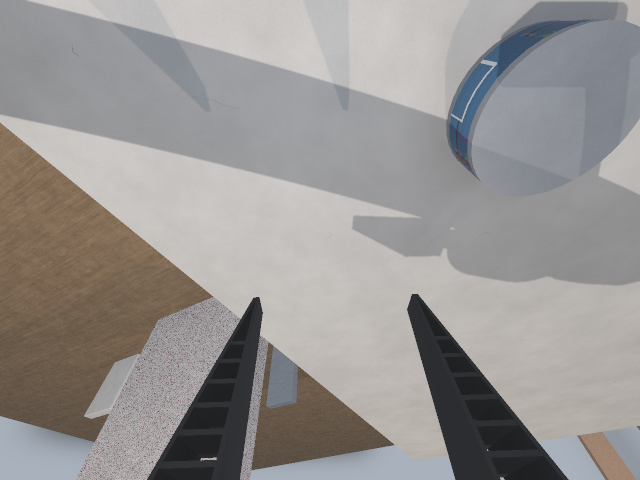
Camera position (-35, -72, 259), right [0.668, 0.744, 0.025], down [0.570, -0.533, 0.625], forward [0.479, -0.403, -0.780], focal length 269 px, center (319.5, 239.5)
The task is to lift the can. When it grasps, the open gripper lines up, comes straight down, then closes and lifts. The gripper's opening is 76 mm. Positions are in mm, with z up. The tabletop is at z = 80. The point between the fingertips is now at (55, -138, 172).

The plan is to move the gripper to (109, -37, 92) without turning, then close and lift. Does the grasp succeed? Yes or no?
No

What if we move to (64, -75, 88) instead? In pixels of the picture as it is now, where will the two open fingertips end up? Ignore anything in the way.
(351, 168) and (463, 167)

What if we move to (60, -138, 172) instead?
(268, 309) and (414, 306)

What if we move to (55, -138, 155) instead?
(265, 279) and (400, 277)

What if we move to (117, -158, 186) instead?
(315, 383) and (439, 379)

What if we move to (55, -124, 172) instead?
(281, 291) and (436, 288)

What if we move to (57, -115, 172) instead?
(296, 286) and (454, 283)

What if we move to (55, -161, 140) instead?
(246, 278) and (364, 276)
